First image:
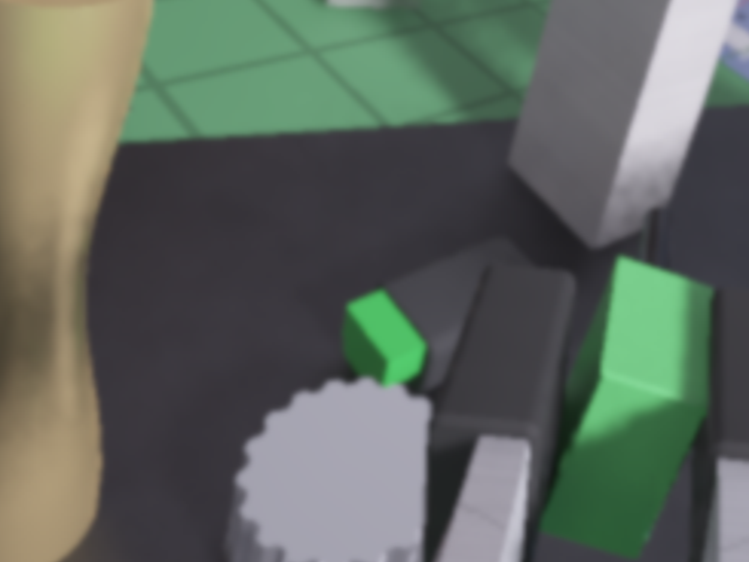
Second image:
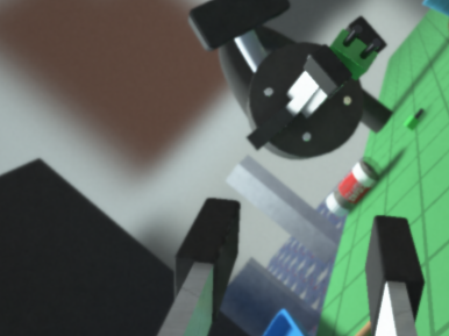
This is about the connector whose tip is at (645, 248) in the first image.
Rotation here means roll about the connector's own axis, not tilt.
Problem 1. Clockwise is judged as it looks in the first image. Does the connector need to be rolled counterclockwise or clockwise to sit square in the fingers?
Counterclockwise
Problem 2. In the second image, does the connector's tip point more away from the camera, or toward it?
Toward
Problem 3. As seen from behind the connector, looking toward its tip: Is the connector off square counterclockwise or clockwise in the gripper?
Clockwise
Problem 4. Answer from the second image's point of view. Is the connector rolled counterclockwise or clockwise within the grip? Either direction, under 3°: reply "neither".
Counterclockwise
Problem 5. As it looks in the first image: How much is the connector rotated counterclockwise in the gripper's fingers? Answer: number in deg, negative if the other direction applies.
-14
